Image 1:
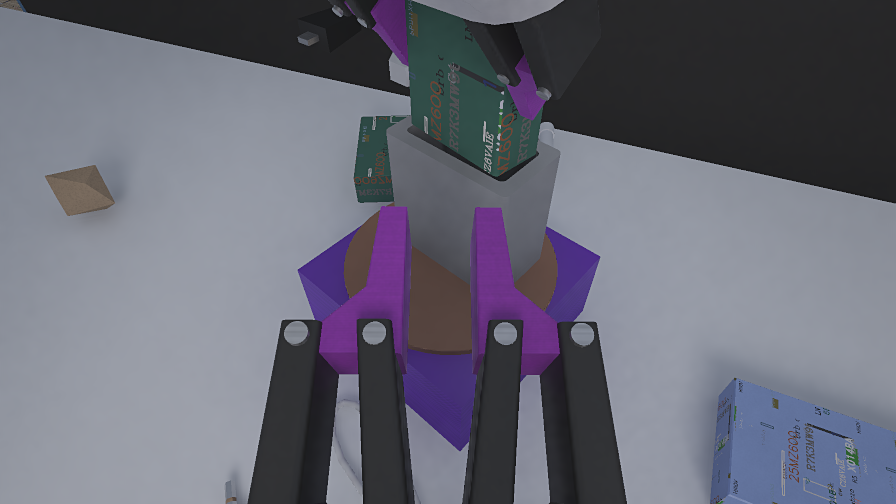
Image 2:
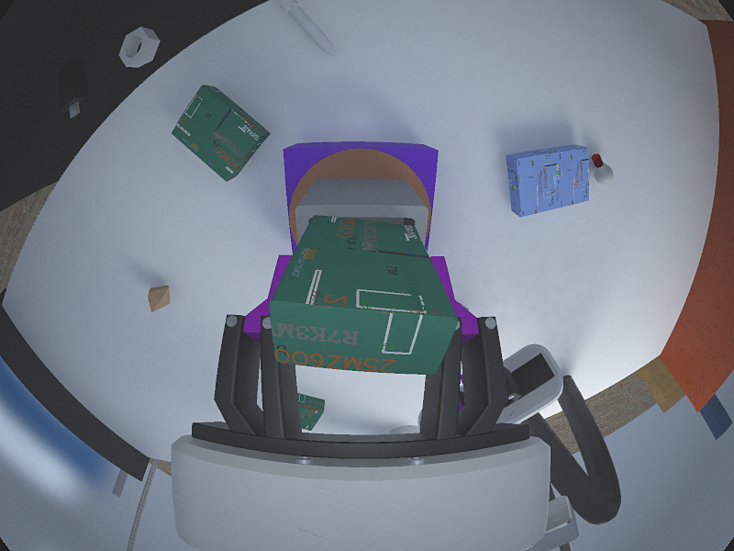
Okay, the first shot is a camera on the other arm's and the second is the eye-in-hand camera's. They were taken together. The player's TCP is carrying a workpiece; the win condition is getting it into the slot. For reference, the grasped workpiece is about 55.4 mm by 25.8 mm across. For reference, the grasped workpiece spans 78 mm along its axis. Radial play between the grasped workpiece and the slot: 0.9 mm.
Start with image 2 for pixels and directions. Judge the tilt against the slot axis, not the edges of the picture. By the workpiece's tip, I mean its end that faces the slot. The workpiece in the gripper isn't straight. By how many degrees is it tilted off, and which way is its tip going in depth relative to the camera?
1.7°, tip away from the camera

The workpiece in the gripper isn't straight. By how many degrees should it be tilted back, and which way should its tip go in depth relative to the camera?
1.7°, tip toward the camera

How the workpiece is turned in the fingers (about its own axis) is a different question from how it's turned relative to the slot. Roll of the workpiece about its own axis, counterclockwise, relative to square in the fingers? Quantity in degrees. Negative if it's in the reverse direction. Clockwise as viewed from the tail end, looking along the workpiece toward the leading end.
-6.1

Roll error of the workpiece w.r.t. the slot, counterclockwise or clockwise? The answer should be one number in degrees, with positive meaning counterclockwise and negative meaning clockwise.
-6.1

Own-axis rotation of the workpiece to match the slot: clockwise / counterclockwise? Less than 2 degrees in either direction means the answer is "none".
Counterclockwise
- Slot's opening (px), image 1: x=471, y=141
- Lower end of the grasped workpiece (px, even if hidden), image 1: x=471, y=138
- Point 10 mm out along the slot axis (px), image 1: x=471, y=121
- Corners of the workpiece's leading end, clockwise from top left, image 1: x=411, y=123, x=451, y=105, x=536, y=153, x=495, y=177
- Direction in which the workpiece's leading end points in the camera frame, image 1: [-0.01, 0.70, 0.71]
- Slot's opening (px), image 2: x=361, y=240
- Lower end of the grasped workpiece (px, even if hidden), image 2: x=362, y=242
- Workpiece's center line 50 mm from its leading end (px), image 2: x=361, y=293
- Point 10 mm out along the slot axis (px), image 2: x=362, y=248
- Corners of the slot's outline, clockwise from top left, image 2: x=308, y=217, x=415, y=218, x=411, y=263, x=311, y=262
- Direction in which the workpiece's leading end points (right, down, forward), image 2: [-0.01, -0.51, 0.86]
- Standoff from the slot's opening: 1.7 mm
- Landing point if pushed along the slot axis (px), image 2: x=362, y=240
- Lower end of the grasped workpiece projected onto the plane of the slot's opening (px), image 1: x=471, y=141
